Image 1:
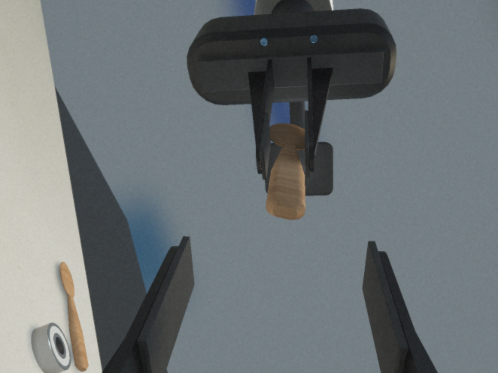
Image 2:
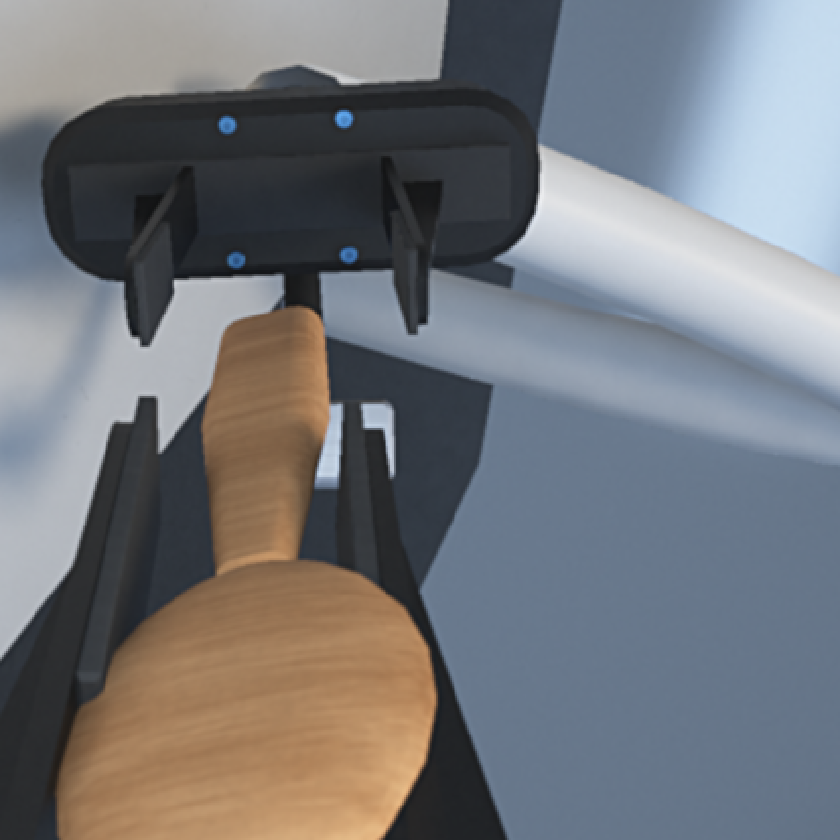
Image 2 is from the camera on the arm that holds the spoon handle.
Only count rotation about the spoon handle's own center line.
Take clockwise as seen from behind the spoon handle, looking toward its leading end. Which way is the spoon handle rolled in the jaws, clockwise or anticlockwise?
anticlockwise
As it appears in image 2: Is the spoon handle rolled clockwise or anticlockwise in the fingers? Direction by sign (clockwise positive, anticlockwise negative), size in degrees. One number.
-15.9
